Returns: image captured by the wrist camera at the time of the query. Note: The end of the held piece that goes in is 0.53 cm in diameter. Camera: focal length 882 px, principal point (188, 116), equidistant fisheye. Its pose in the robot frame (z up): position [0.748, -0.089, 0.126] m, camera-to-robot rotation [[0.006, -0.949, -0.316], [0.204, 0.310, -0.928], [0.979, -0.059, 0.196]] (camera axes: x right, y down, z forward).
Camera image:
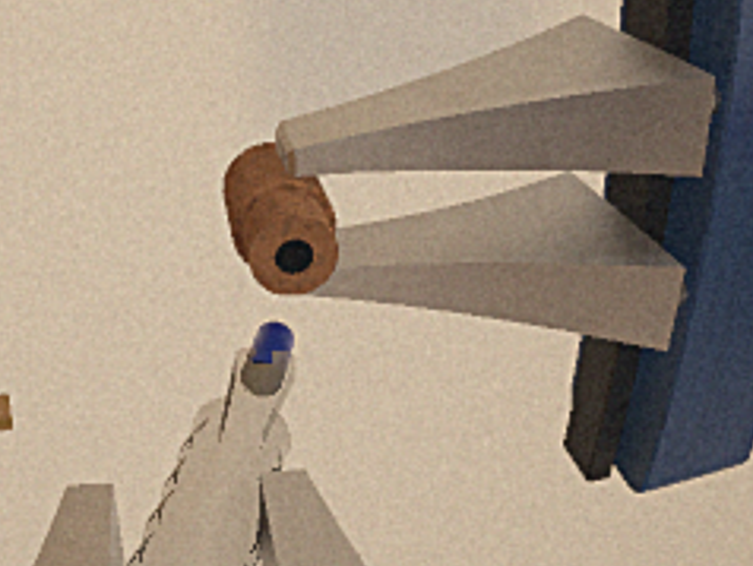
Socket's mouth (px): (294, 256)
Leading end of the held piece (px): (275, 337)
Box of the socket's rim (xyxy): [274, 239, 313, 274]
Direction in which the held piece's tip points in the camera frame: [0.25, -0.27, 0.93]
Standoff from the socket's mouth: 8.9 mm
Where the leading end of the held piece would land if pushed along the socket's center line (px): (266, 303)

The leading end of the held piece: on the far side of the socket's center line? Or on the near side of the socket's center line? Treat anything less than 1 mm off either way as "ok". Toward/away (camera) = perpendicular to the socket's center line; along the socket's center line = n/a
Far side

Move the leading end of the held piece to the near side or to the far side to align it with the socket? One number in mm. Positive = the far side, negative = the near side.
-6.0

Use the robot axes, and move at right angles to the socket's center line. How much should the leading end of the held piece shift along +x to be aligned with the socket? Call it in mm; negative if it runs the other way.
7.3

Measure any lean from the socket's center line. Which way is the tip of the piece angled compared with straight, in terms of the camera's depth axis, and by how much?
Away from the camera, 7°

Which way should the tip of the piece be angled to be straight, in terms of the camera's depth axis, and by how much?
Toward the camera, 7°

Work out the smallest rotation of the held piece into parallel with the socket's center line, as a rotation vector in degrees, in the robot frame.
[18, 0, 2]

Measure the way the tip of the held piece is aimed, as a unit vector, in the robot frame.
[-0.03, -0.89, 0.45]

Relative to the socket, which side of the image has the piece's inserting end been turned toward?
Right

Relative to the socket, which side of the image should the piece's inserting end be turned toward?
Left

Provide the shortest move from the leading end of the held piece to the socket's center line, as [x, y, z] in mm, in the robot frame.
[7.3, 0.5, 3.4]
